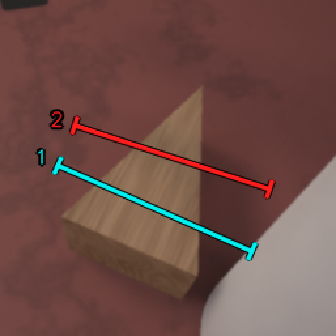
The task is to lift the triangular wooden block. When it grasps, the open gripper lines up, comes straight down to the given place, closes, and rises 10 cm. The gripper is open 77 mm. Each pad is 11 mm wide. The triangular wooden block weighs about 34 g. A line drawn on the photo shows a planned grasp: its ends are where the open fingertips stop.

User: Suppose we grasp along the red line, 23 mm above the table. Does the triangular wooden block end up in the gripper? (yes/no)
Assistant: yes
